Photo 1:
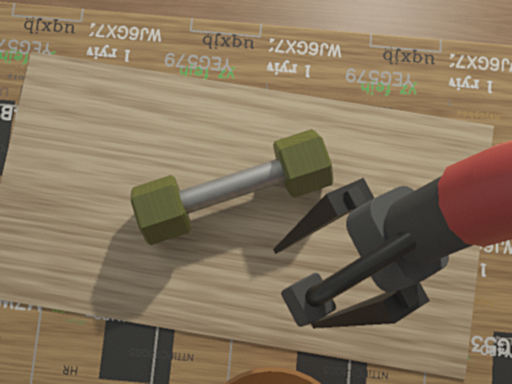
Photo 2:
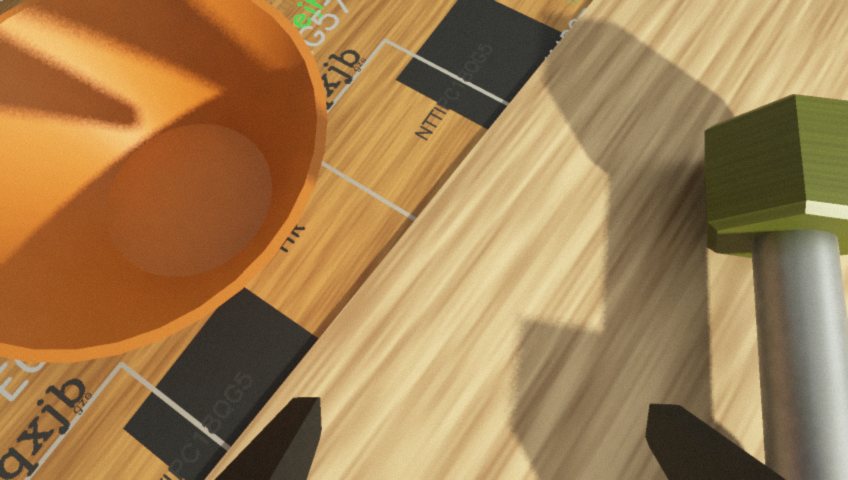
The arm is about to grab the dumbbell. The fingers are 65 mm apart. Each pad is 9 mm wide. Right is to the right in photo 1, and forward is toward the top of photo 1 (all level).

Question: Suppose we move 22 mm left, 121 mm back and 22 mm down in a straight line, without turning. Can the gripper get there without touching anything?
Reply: Yes
